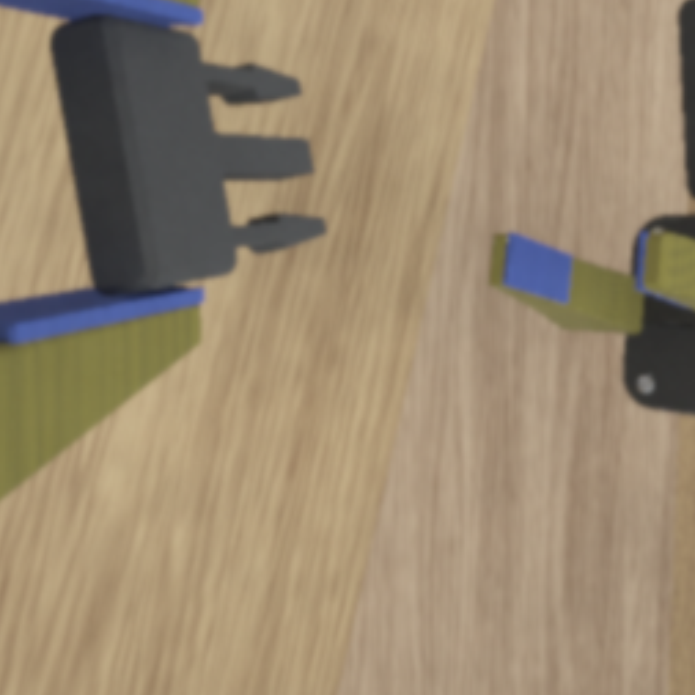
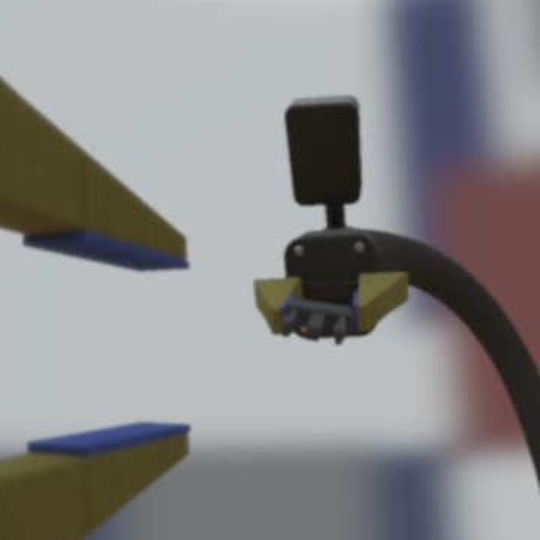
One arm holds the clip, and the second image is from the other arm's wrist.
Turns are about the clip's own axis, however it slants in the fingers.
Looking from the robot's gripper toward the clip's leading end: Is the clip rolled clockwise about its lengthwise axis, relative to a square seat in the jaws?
No
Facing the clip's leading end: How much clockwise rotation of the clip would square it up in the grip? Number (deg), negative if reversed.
-11
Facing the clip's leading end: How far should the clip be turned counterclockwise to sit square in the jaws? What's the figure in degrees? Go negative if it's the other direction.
11
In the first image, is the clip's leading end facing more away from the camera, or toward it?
Away
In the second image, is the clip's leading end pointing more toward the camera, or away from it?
Toward
